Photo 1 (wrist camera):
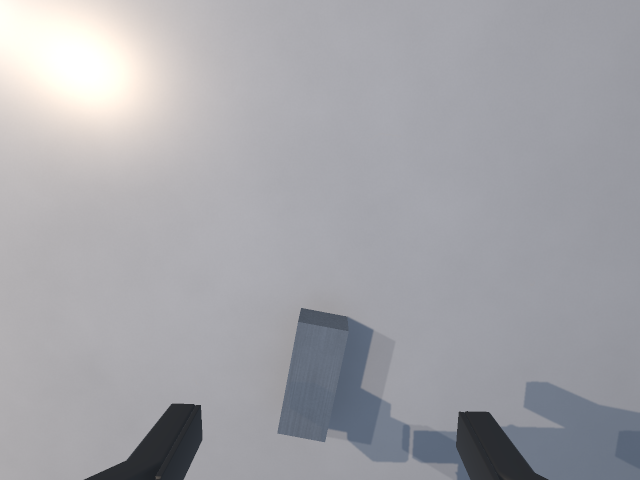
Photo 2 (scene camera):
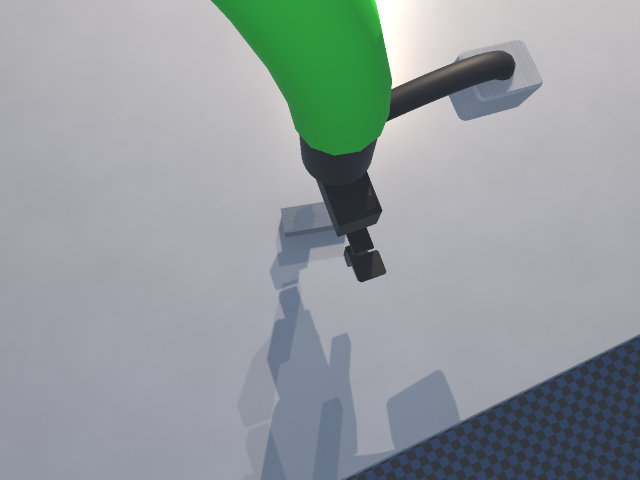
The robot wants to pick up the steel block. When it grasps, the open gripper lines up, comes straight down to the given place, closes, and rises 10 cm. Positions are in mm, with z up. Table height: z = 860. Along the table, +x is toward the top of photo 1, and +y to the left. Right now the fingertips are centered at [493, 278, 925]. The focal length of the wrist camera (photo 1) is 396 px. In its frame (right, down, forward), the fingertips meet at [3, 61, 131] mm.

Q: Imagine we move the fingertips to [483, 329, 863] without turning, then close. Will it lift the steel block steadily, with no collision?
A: No.
